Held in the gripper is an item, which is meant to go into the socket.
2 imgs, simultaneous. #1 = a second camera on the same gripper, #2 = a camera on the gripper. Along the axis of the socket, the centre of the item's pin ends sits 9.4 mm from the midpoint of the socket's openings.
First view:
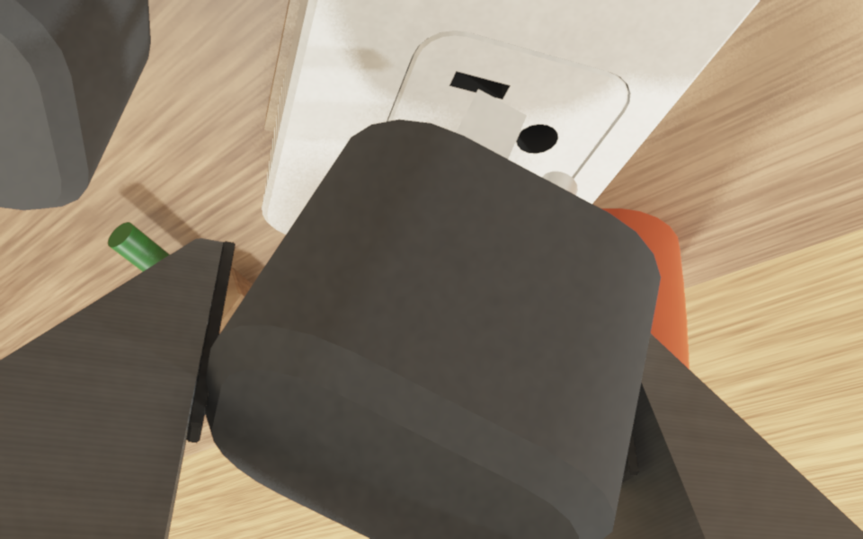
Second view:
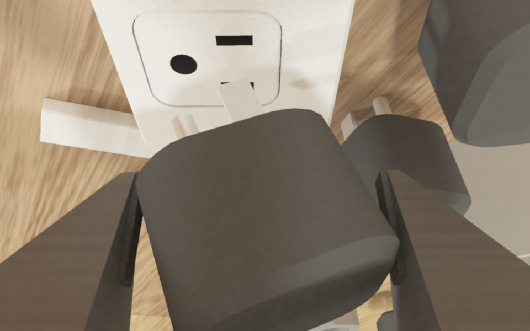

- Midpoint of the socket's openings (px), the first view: [497, 129]
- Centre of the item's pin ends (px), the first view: [517, 161]
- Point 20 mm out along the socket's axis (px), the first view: [507, 250]
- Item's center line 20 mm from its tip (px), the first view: [467, 280]
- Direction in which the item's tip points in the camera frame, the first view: [0.34, -0.72, 0.61]
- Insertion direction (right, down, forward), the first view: [-0.01, -0.83, 0.56]
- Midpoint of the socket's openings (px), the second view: [211, 64]
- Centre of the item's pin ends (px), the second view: [209, 112]
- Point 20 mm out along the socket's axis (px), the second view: [205, 140]
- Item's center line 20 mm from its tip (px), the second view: [242, 188]
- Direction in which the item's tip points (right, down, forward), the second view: [-0.37, -0.76, 0.53]
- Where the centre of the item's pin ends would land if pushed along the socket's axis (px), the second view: [212, 79]
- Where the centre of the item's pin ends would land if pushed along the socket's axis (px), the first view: [511, 107]
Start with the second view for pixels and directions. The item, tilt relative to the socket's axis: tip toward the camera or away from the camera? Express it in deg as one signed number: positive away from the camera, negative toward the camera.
4
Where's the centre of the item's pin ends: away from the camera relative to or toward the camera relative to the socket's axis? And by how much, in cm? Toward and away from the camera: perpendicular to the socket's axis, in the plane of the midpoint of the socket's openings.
0.42 cm away
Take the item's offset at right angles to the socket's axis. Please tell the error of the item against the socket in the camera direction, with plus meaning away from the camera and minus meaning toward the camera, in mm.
+4.2 mm
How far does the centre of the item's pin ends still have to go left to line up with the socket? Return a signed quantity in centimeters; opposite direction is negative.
0.05
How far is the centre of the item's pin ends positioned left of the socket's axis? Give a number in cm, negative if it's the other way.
-0.05
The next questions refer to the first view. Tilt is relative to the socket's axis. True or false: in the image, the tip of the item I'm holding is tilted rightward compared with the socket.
True
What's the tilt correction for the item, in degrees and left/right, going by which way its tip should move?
19° left
